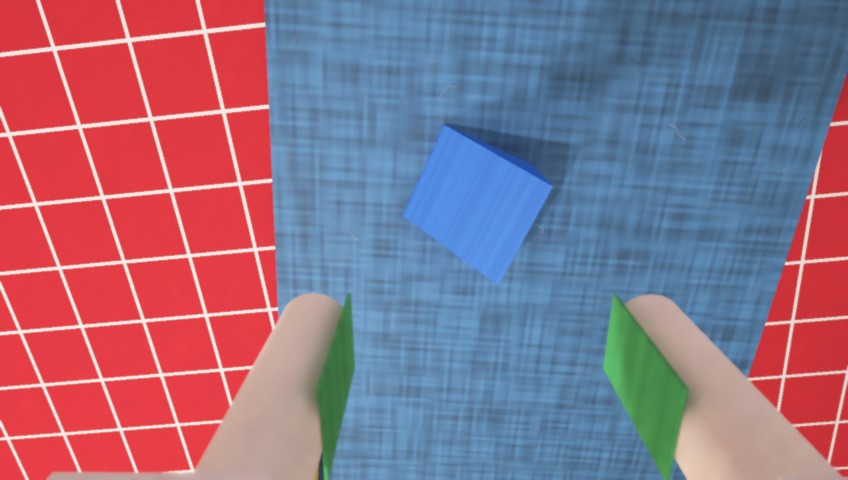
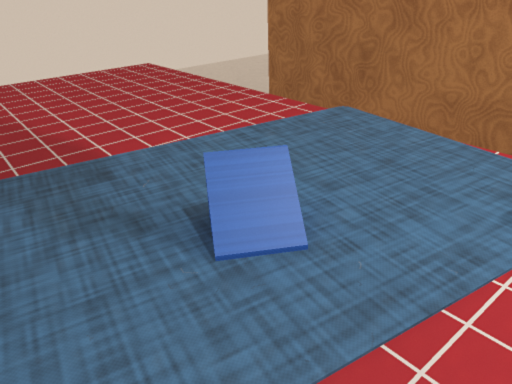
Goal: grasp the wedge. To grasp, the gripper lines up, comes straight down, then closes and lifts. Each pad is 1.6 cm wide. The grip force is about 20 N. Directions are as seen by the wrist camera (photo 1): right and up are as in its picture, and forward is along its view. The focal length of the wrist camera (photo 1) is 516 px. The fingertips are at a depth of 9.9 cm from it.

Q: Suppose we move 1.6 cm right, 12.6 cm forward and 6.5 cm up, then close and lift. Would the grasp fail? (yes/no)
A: yes

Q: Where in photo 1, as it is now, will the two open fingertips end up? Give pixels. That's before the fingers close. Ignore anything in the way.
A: (429, 132) and (541, 132)

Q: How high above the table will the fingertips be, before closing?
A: 1.2 cm

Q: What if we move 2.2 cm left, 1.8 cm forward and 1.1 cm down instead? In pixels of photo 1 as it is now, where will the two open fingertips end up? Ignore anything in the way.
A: (268, 363) and (483, 364)

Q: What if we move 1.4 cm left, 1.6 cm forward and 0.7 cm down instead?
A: (302, 351) and (521, 352)

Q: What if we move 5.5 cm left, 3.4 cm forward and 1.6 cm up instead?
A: (158, 246) and (347, 246)

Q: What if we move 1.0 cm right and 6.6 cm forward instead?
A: (413, 294) and (567, 295)
